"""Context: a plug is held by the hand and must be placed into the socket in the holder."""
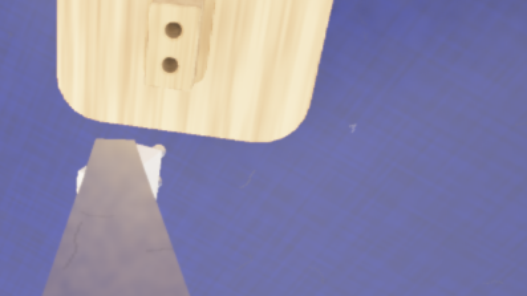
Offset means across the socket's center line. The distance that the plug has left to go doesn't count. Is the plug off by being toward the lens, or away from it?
Away from the lens, 29 mm.
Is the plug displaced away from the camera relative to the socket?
Yes
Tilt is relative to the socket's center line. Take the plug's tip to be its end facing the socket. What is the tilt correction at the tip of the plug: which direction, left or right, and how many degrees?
Left, 17°
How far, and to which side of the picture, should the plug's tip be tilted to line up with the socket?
17° to the left
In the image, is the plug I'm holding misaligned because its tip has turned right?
Yes
